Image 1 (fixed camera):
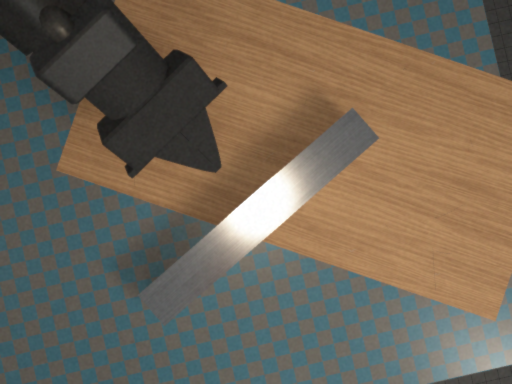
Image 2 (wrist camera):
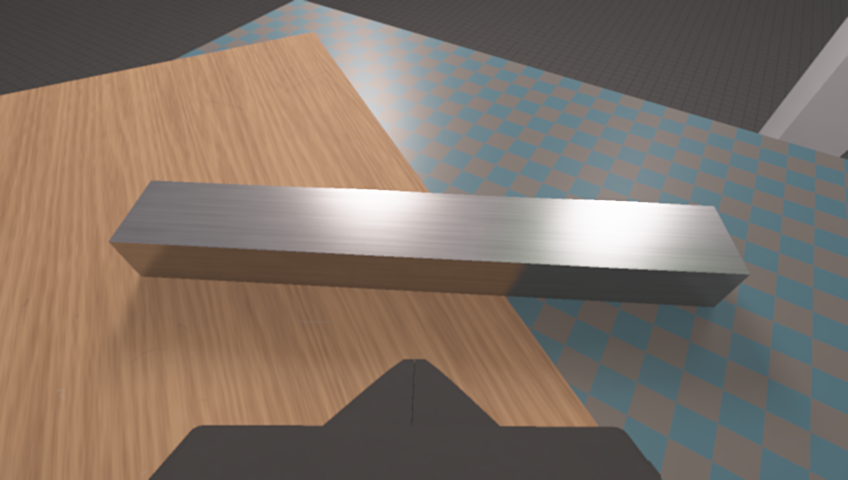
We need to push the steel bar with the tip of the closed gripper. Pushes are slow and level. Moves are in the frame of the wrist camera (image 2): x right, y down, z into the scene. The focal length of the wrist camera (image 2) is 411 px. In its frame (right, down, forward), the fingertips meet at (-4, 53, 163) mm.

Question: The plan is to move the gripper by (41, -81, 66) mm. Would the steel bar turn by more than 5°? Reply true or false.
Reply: true

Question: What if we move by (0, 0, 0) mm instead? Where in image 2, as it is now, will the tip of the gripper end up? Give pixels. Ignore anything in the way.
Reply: (414, 373)

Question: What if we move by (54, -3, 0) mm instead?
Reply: (550, 365)
